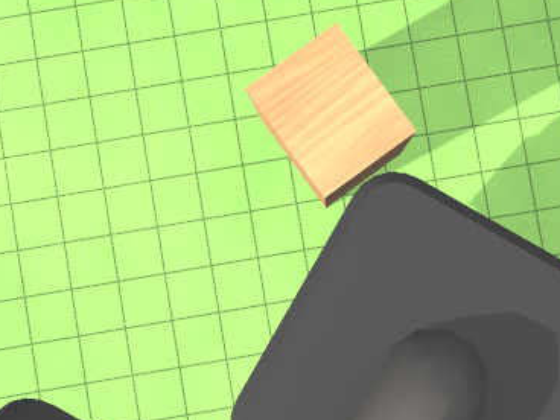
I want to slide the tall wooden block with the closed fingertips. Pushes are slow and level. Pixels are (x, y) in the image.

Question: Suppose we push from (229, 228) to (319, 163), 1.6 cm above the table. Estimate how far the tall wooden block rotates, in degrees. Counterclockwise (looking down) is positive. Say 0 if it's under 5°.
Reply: 25
